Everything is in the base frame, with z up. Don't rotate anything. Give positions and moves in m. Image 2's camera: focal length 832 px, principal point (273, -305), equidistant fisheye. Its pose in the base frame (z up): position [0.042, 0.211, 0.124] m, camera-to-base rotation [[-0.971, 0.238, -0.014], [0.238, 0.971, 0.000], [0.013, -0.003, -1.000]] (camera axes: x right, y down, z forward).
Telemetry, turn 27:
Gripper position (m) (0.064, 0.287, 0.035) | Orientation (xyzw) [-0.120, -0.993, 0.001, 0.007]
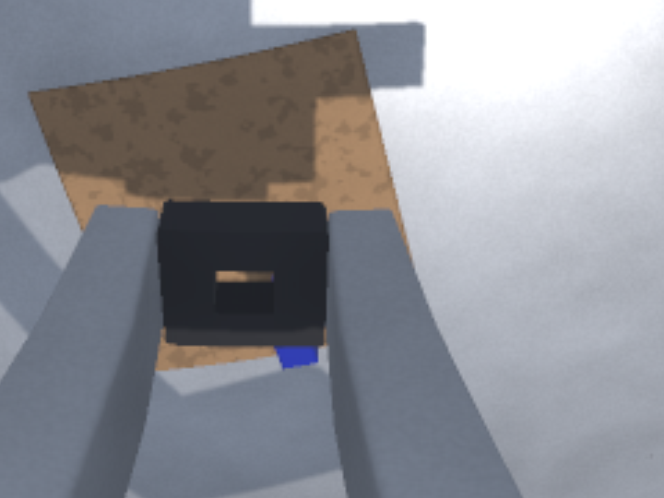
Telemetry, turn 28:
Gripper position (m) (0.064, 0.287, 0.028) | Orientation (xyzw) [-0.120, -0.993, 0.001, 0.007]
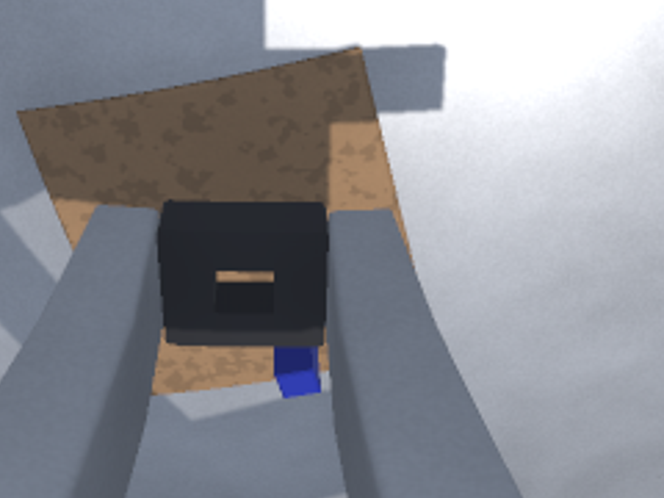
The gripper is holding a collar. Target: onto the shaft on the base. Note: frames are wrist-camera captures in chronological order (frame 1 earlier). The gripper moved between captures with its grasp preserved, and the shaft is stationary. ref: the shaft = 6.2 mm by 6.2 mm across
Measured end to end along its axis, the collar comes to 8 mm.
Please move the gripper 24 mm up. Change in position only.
(0.000, 0.000, 0.024)
